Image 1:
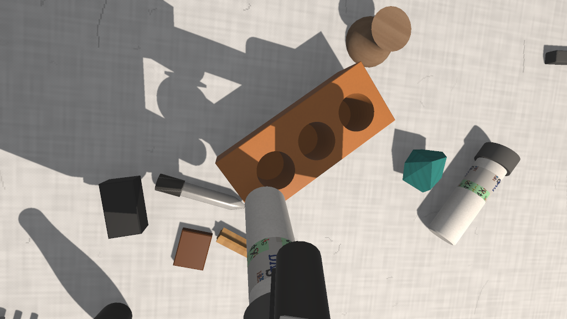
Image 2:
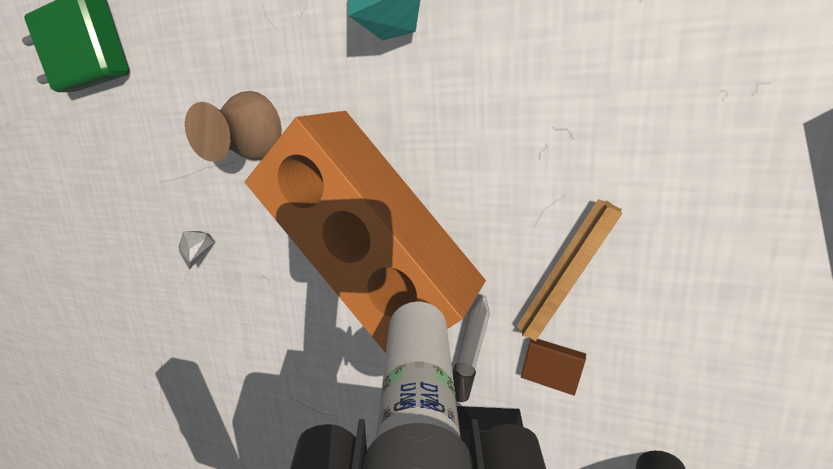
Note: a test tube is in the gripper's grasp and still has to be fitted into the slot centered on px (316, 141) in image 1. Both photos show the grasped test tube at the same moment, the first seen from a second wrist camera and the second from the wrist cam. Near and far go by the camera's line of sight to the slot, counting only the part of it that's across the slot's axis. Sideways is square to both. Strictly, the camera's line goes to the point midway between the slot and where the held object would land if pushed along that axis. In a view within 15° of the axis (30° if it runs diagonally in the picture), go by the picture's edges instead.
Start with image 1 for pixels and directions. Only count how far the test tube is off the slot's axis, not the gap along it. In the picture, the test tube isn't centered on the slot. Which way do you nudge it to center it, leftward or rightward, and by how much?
Rightward, 28.4 mm
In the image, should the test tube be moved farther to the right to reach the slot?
Yes
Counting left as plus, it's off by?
28.4 mm
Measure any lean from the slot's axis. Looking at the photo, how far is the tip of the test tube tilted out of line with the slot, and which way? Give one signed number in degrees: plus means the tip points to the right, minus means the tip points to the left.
2°
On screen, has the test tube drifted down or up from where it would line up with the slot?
Down
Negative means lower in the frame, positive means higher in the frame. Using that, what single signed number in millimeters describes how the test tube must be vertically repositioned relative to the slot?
+28.2 mm
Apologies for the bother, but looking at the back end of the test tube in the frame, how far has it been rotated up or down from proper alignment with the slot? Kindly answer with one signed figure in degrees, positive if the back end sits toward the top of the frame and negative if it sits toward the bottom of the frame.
-22°
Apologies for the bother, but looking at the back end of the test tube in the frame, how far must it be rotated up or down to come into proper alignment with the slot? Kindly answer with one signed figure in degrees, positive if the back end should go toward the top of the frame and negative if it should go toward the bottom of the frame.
+22°
